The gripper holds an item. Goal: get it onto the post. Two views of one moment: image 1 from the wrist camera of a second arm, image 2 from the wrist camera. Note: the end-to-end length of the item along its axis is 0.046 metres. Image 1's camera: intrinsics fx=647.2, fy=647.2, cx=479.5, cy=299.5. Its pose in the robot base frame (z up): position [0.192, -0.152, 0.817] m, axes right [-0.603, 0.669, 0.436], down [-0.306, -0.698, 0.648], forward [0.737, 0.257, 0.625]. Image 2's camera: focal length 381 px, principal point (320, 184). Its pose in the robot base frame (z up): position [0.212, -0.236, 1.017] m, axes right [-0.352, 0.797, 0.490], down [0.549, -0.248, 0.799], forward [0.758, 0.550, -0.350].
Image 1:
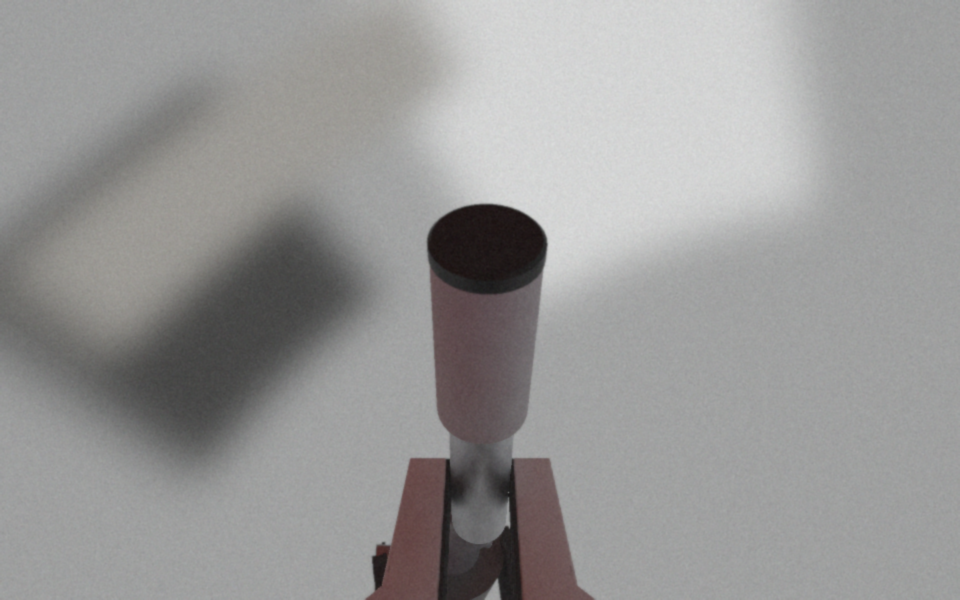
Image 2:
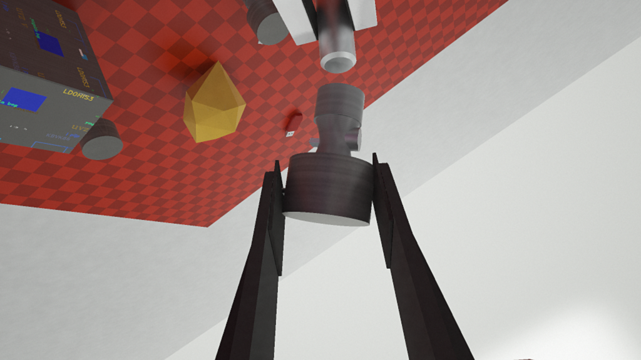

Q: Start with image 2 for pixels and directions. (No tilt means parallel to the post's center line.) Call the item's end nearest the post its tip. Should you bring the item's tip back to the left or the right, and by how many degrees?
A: The left, 11.3°
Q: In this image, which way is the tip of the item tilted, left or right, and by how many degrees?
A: Right, 11.3 degrees
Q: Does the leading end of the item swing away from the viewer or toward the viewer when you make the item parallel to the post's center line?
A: away
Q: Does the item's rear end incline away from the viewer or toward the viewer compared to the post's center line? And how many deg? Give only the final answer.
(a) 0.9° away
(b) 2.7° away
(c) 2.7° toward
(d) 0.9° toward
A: b
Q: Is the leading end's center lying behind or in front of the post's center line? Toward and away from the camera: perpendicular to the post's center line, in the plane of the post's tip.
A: behind
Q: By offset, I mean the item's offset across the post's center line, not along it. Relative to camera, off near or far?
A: Far
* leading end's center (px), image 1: (472, 498)
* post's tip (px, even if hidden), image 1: (478, 520)
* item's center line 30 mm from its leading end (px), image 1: (449, 550)
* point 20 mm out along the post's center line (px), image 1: (477, 558)
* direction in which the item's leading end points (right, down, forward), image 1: [0.22, -0.69, -0.69]
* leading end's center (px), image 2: (341, 93)
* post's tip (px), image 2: (338, 65)
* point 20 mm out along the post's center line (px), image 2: (343, 119)
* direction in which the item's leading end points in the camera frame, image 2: [0.12, -0.97, 0.20]
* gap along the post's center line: 5.9 mm
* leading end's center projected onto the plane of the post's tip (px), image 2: (339, 79)
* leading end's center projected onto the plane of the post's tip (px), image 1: (472, 486)
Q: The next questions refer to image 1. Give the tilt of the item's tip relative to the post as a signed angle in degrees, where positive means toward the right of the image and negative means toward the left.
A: +11.6°
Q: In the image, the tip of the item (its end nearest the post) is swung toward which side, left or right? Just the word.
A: right
